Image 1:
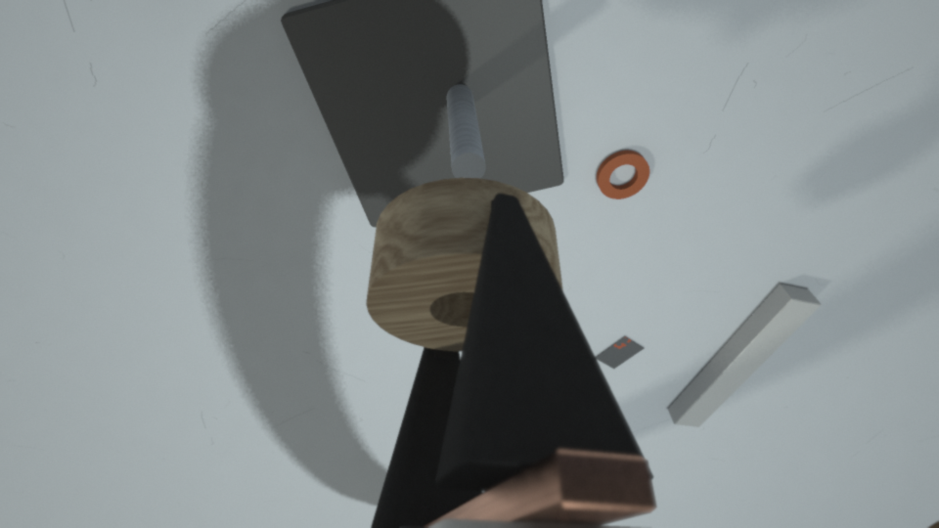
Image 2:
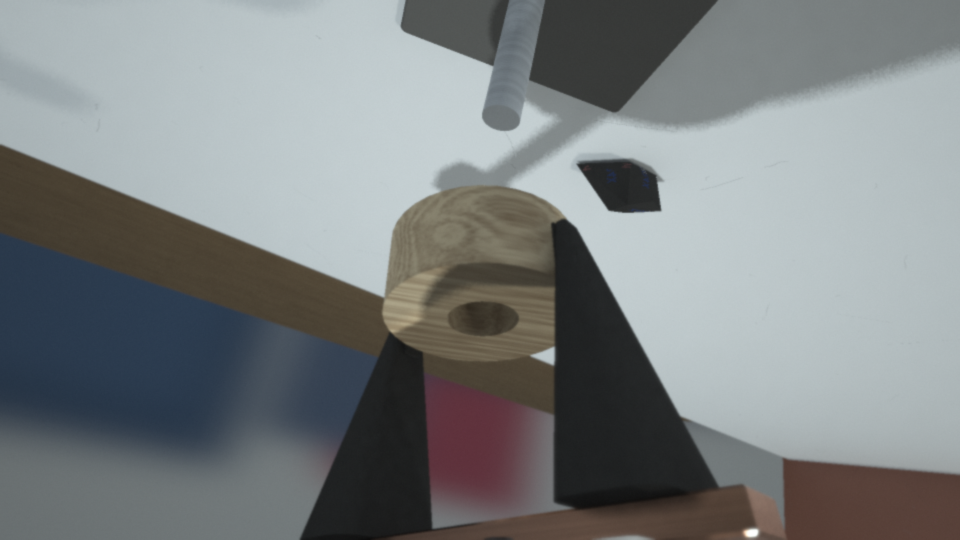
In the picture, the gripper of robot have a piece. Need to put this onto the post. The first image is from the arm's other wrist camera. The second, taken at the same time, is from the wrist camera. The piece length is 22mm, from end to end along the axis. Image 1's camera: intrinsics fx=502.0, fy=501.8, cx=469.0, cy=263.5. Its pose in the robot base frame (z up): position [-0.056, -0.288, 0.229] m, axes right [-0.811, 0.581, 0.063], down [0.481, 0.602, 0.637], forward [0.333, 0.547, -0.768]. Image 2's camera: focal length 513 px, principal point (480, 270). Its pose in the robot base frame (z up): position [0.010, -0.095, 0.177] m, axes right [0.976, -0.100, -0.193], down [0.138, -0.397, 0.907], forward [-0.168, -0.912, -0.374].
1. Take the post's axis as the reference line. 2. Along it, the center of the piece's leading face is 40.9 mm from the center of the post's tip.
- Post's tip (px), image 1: (468, 168)
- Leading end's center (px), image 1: (465, 239)
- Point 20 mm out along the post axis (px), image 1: (472, 200)
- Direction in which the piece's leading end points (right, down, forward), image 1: [0.00, -0.82, 0.57]
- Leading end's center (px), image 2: (482, 247)
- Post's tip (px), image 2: (500, 118)
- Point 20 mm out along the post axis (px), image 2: (488, 175)
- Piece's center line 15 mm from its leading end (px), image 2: (482, 295)
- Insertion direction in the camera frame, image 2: [0.19, -0.91, 0.37]
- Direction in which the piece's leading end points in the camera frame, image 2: [0.00, -0.82, 0.57]
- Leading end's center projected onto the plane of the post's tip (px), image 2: (508, 125)
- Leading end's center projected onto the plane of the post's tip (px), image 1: (458, 166)

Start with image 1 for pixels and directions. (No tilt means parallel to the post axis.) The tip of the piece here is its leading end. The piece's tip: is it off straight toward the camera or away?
Toward, by 16°.

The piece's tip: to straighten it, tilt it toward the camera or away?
Away, by 16°.

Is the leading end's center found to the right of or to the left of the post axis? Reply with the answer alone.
Left

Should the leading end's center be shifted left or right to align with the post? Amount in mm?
3.3 mm right

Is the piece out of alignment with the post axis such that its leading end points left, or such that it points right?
Right

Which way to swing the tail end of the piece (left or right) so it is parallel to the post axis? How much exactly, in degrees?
5° right

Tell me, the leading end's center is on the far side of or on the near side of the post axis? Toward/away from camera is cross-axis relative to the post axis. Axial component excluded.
Near side

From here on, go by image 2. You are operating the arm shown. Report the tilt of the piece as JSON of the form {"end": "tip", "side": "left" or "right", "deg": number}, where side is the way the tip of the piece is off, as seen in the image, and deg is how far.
{"end": "tip", "side": "left", "deg": 10}
